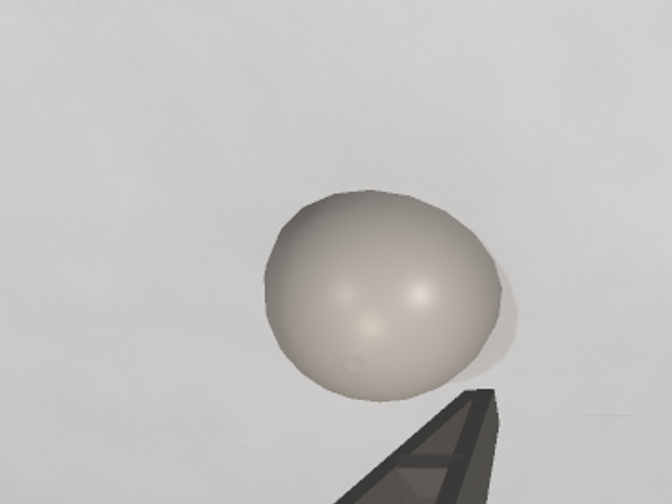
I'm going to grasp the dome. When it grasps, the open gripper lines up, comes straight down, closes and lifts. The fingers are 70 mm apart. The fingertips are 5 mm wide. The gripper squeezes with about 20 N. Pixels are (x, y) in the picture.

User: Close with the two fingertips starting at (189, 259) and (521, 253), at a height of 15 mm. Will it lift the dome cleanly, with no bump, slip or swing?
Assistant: No.
